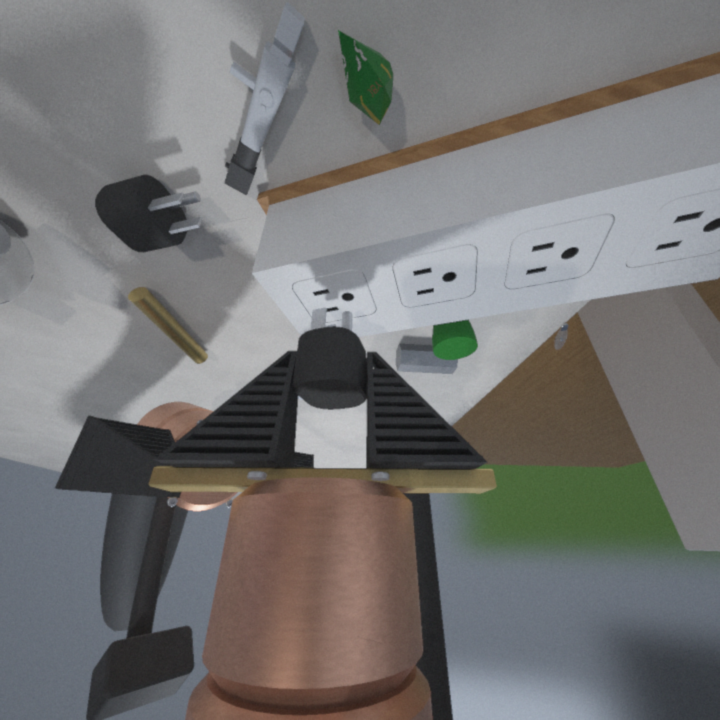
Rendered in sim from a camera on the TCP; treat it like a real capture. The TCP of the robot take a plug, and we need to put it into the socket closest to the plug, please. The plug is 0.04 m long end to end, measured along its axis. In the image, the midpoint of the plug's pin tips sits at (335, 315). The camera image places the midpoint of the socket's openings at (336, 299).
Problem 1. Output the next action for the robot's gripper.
It's lined up and straight, so push it straight in.

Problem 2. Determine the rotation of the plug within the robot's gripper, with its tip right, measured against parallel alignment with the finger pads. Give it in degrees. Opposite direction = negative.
0

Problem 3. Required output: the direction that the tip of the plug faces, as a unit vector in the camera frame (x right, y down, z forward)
[0.00, -0.86, 0.51]

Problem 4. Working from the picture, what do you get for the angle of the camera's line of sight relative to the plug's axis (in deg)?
52

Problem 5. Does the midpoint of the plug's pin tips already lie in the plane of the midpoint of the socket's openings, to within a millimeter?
no

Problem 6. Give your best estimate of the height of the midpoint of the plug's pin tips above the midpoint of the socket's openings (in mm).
9.9

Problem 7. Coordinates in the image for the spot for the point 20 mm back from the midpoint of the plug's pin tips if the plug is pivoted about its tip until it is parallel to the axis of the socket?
(333, 352)

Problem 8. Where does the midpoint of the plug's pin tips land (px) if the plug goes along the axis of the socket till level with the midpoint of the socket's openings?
(336, 299)

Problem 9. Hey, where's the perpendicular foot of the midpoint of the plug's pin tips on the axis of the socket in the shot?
(335, 315)
